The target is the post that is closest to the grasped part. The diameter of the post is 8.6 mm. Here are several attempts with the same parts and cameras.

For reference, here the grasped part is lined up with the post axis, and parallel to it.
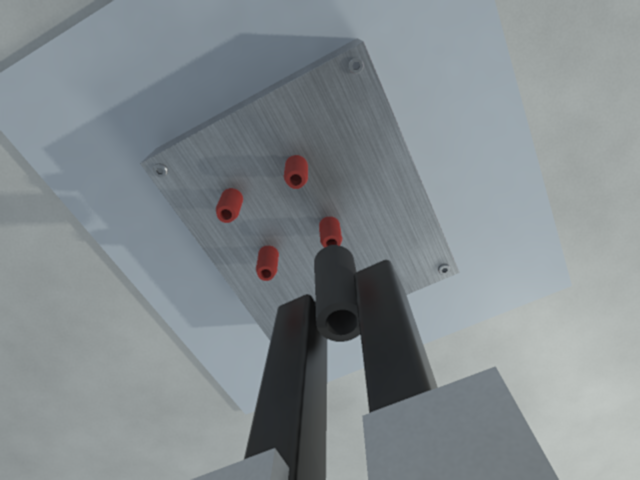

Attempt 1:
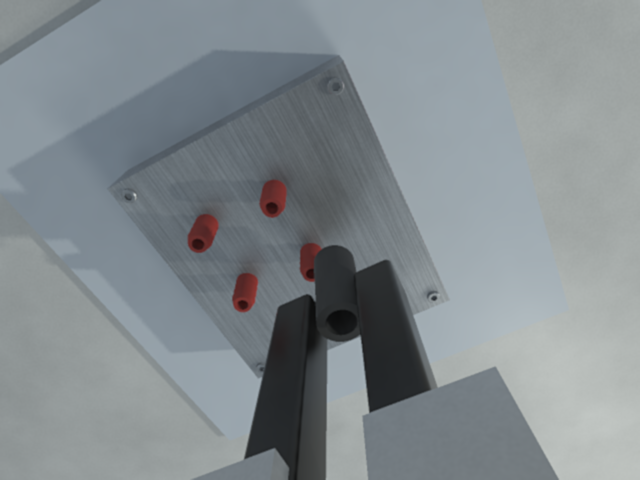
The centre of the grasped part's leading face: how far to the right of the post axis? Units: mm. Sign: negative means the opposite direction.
8

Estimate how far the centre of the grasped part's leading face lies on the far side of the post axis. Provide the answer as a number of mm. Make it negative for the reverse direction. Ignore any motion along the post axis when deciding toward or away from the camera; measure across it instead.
-4

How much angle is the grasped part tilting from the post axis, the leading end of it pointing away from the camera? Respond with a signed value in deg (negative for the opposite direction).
0

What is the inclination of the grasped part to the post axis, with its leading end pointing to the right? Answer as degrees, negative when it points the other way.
0
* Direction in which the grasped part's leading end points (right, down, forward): [-0.04, -0.47, 0.88]
